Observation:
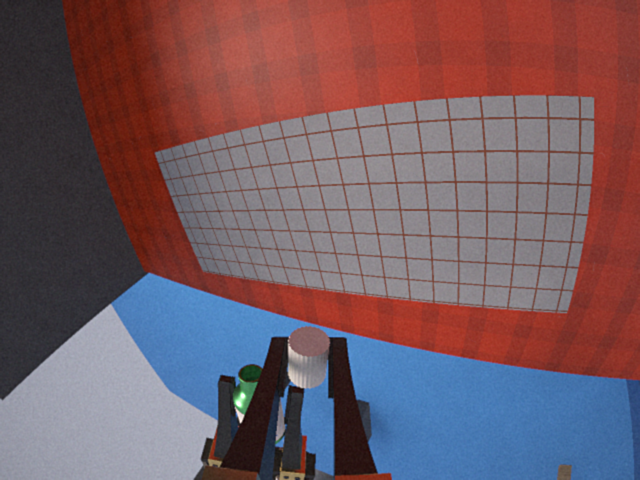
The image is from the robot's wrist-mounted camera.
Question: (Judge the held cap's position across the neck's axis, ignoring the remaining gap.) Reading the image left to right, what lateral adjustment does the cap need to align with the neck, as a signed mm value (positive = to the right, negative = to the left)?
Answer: -29 mm
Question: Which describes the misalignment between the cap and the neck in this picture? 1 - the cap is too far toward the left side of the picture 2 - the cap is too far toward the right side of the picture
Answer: 2
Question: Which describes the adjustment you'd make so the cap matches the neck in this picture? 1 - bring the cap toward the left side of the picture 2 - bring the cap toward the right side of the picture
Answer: 1
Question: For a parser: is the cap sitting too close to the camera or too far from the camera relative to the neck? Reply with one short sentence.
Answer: It is too close to the camera.
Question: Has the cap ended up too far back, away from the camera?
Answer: No
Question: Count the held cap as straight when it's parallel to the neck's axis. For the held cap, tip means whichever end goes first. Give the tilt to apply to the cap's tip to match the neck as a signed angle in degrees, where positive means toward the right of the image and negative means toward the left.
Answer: +3.1°
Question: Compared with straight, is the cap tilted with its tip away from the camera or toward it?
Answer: It's tilted with its tip away from the camera.
